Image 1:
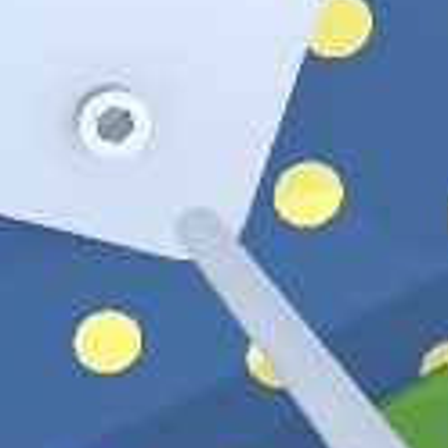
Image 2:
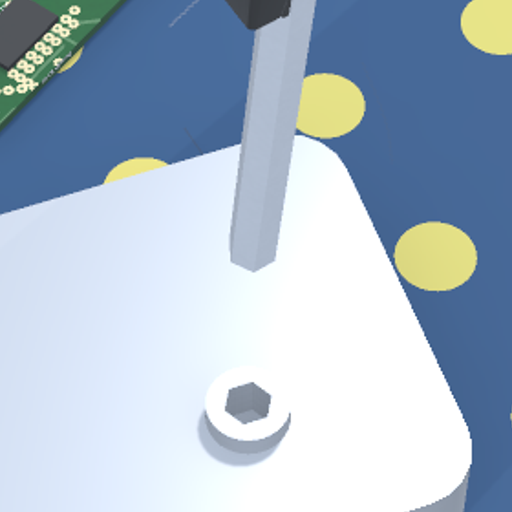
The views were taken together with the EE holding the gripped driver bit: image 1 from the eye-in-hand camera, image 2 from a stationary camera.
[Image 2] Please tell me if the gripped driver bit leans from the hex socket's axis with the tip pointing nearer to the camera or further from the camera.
further
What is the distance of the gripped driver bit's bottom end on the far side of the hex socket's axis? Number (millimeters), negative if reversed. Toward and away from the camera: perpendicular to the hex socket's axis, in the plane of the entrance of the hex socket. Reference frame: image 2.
-0.7
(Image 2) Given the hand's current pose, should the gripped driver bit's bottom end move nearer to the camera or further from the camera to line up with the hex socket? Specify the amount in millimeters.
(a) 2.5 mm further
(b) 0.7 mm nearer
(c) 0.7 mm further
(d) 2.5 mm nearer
c
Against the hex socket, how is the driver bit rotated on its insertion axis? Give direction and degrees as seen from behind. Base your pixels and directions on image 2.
Anticlockwise 14.2°
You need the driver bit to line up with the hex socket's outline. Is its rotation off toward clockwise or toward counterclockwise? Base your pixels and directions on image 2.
It's off toward counterclockwise.
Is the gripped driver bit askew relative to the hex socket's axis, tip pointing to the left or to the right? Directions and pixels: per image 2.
left
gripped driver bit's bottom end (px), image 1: (195, 225)
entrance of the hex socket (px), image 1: (114, 124)
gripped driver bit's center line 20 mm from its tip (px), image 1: (268, 319)
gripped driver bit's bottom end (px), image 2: (251, 252)
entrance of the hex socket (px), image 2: (248, 403)
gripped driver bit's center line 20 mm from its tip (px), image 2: (265, 156)
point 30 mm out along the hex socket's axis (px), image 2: (249, 268)
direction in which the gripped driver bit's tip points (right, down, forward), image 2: [-0.08, 0.49, 0.87]
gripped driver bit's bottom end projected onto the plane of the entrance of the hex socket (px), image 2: (250, 408)
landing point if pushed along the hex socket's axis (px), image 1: (113, 129)
